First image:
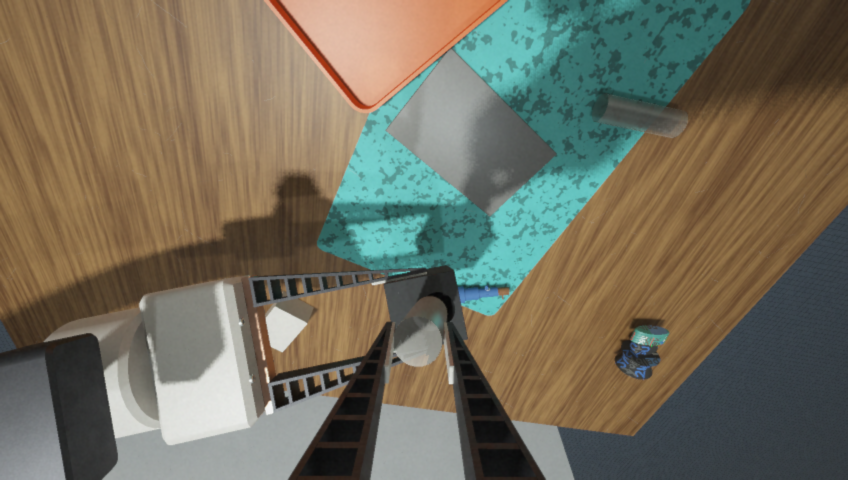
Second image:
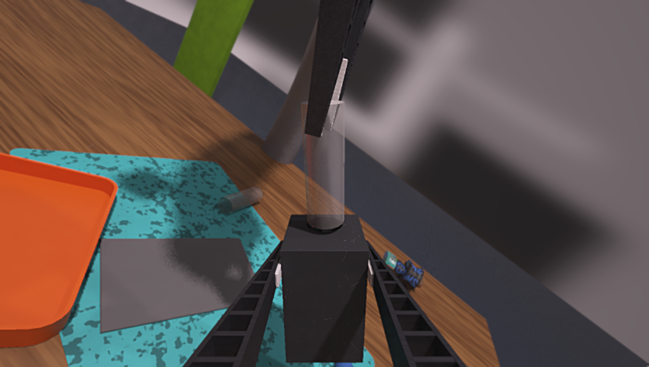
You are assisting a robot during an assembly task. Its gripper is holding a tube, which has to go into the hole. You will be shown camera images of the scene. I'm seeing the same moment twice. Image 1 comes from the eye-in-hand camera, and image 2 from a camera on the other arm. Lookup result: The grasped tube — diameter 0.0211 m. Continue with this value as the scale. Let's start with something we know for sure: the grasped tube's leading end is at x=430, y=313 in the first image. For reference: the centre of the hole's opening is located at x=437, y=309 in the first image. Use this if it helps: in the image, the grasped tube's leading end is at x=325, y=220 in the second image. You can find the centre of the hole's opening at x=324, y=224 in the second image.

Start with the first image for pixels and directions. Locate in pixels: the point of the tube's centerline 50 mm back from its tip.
x=421, y=332
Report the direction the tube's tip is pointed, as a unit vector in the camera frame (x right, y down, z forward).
[0.10, 0.03, 0.99]
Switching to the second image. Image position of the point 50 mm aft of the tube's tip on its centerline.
x=323, y=135
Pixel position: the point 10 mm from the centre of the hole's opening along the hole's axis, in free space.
x=324, y=208
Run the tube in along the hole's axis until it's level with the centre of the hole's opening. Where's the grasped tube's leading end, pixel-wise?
x=325, y=227
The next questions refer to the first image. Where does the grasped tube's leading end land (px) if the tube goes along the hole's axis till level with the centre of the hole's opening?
x=429, y=312
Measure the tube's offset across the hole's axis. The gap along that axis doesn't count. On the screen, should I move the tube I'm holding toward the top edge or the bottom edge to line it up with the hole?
top
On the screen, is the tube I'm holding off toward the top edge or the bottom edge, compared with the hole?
bottom
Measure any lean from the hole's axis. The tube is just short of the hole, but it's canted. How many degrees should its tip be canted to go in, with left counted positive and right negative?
+6°
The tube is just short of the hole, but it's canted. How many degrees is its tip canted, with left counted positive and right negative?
-6°
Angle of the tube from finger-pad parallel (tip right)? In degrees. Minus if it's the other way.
6
